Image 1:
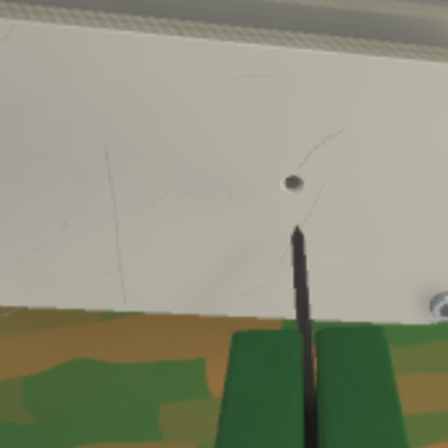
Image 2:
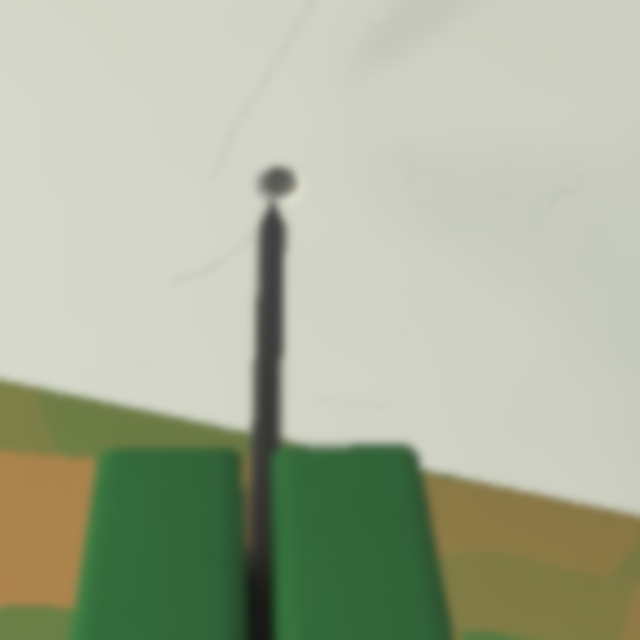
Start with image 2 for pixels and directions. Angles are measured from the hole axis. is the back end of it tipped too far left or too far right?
right
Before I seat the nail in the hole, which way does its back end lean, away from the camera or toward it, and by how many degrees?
Away from the camera, by 3 degrees.
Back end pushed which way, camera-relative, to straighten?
Toward the camera.
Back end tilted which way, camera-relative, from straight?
Away from the camera.
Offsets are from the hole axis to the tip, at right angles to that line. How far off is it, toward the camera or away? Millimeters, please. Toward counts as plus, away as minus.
+3.1 mm
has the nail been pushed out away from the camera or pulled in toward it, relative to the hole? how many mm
pulled in toward the camera, 3.1 mm
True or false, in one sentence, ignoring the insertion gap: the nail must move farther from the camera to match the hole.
True, it must move farther from the camera.
